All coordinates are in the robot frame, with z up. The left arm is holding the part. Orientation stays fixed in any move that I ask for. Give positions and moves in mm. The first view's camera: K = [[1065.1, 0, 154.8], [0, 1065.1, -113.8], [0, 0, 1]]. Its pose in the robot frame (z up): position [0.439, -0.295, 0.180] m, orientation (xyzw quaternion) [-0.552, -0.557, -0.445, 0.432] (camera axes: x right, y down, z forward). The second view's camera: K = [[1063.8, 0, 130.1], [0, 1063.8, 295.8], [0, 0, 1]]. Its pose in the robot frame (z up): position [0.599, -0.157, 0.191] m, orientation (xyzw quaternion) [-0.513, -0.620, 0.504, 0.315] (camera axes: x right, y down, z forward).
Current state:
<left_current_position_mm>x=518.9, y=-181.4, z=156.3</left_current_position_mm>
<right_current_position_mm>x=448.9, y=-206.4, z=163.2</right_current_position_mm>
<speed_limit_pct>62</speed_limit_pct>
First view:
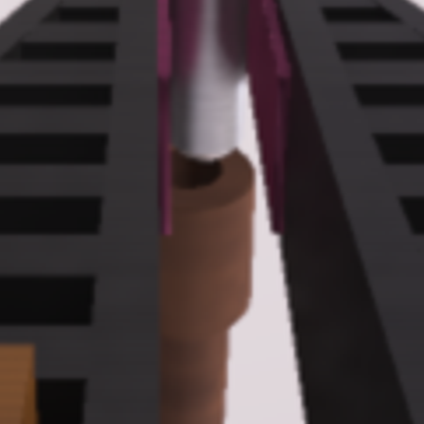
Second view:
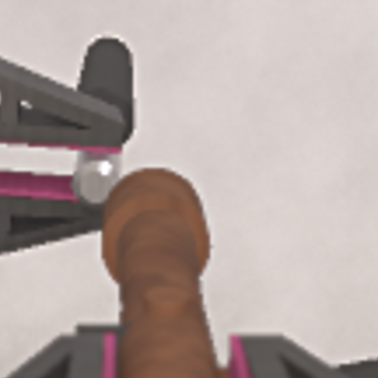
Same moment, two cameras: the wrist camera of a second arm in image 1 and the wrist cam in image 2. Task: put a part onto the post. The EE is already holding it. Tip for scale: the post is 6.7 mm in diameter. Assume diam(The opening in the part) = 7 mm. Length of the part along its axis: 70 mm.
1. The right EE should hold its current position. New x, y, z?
x=448.9, y=-206.4, z=163.2

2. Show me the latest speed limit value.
62%

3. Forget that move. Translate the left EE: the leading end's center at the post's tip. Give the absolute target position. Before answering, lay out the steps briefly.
Now at x=518.9, y=-181.4, z=156.3
Move by x=-4.6, y=-9.0, z=3.4
x: 518.9 - 4.6 = 514.3
y: -181.4 - 9.0 = -190.4
z: 156.3 + 3.4 = 159.7
=> x=514.3, y=-190.4, z=159.7
